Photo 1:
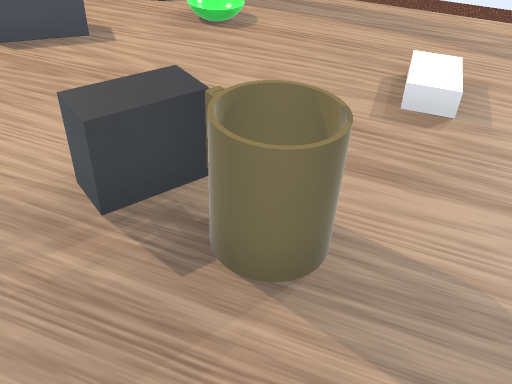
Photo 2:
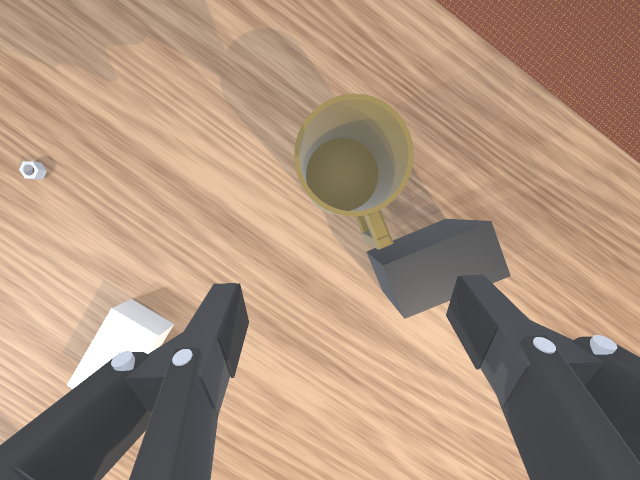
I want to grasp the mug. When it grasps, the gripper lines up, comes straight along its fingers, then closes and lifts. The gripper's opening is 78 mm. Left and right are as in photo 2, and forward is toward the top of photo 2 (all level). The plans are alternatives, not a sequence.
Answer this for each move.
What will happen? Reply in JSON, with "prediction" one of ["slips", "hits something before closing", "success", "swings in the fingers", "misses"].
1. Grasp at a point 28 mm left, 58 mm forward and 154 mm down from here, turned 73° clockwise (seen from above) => {"prediction": "slips"}
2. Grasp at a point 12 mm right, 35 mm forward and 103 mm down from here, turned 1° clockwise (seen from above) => {"prediction": "success"}
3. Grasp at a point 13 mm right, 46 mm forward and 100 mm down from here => {"prediction": "success"}
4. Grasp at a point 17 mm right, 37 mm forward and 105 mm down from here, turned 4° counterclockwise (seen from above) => {"prediction": "success"}
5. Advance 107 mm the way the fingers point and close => {"prediction": "hits something before closing"}
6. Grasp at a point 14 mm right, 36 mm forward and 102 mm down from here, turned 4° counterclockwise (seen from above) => {"prediction": "success"}
